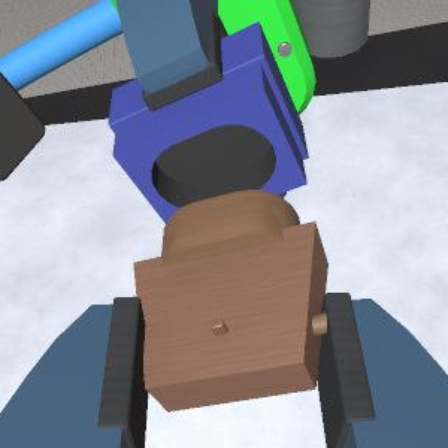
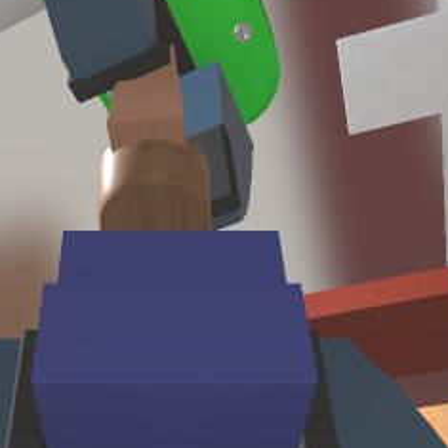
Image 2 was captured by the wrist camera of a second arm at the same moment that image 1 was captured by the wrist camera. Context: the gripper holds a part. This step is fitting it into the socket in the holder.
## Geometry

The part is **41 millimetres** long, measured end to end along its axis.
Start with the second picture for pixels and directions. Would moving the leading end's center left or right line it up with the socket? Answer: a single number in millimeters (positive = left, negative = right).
-2.0
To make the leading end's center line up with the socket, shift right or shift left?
right
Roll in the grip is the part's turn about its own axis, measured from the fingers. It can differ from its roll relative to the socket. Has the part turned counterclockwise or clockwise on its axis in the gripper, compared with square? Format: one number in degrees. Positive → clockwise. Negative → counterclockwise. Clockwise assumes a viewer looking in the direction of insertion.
-19
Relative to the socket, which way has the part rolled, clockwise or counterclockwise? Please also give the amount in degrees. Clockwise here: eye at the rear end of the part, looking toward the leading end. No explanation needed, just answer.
clockwise, 6°
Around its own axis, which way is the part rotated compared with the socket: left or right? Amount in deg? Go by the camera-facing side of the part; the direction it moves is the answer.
left, 6°
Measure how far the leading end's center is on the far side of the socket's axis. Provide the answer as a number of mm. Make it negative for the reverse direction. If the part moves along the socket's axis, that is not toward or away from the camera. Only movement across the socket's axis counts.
+4.7
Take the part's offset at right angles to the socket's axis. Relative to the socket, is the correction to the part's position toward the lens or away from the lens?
Toward the lens
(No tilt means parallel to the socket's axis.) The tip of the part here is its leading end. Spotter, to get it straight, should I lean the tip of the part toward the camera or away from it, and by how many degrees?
Toward the camera, 3°
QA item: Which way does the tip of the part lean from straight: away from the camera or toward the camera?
The tip leans 3° away from the camera.
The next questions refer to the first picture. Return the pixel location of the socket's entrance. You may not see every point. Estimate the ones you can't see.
(213, 170)
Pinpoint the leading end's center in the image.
(231, 228)
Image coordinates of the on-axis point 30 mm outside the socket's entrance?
(216, 256)
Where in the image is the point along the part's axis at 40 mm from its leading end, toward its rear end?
(230, 383)
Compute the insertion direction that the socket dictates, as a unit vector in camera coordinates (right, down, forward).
[-0.05, -0.80, 0.60]
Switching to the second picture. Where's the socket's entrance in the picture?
(168, 324)
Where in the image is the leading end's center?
(156, 242)
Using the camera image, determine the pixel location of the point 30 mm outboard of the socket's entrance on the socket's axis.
(166, 204)
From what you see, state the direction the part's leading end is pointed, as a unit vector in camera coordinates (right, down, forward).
[0.00, 0.81, -0.59]
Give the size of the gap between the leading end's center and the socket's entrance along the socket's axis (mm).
24.8 mm
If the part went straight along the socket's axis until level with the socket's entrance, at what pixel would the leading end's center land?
(157, 342)
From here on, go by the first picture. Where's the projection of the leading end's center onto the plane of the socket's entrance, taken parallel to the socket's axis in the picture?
(227, 158)
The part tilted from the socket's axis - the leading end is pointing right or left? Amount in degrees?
right, 3°
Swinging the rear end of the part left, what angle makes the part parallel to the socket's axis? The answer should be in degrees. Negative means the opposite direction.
-3
